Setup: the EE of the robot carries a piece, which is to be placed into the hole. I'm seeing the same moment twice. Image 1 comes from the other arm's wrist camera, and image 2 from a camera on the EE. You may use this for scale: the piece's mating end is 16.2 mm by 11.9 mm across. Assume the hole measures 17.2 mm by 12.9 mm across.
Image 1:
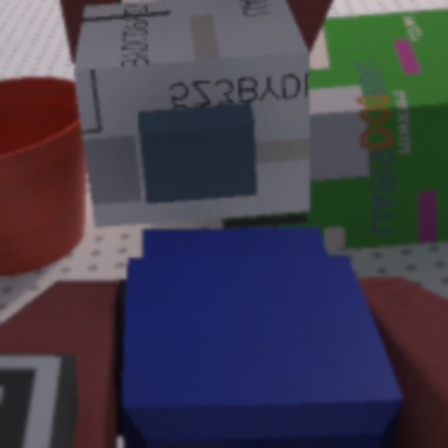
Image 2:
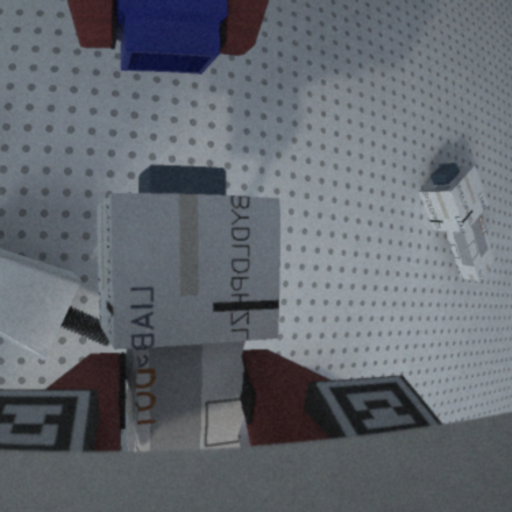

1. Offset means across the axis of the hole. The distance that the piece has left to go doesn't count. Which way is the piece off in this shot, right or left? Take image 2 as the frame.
It's off to the right.
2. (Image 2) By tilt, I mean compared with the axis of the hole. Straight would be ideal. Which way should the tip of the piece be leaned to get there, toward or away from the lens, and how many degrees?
Toward the lens, 5°
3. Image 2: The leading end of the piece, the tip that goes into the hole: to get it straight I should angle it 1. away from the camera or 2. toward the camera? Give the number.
2
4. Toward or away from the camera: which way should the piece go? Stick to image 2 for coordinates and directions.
Away from the camera
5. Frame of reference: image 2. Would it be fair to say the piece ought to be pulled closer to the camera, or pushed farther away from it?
pushed
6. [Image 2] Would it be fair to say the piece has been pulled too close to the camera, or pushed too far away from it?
pulled
